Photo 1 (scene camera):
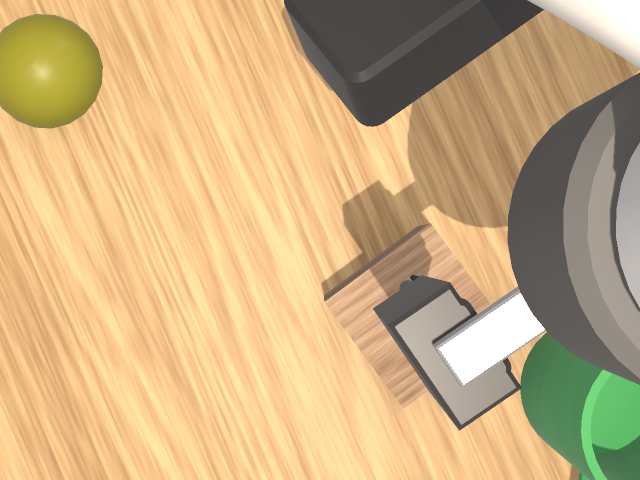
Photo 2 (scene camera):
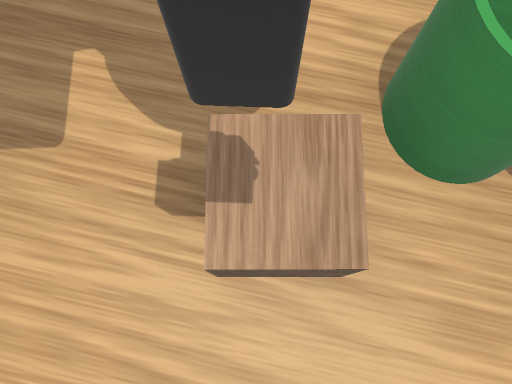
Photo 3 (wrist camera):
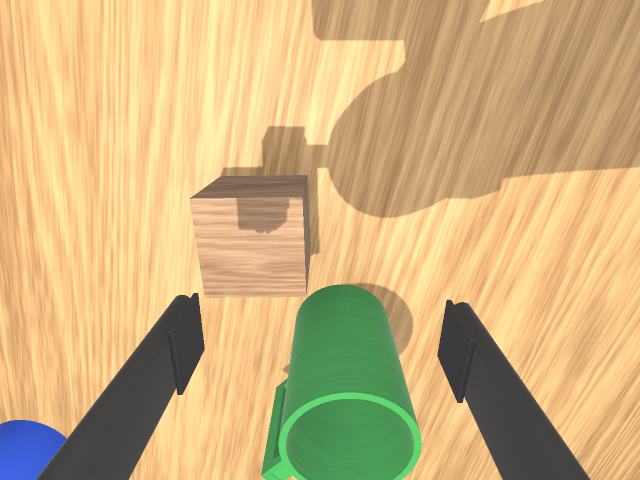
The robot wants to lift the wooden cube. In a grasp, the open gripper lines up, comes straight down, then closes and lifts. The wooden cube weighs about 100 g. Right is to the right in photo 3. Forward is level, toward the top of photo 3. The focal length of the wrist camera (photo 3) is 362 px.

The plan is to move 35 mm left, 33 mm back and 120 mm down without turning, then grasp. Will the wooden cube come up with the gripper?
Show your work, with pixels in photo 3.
Open fingertips: (214, 257) and (323, 260)
Their height above the table: 17 mm
Way in: clear.
The fingers overlap it by 38 mm from their tips.
Width at the pads: 55 mm
Once gripped, the pads press on it head-on.
Weight: about 100 g
Center of mass: (260, 231), 24 mm horizontally from the middle of where it's gripped
The pads can hold that.
Answer: Yes.
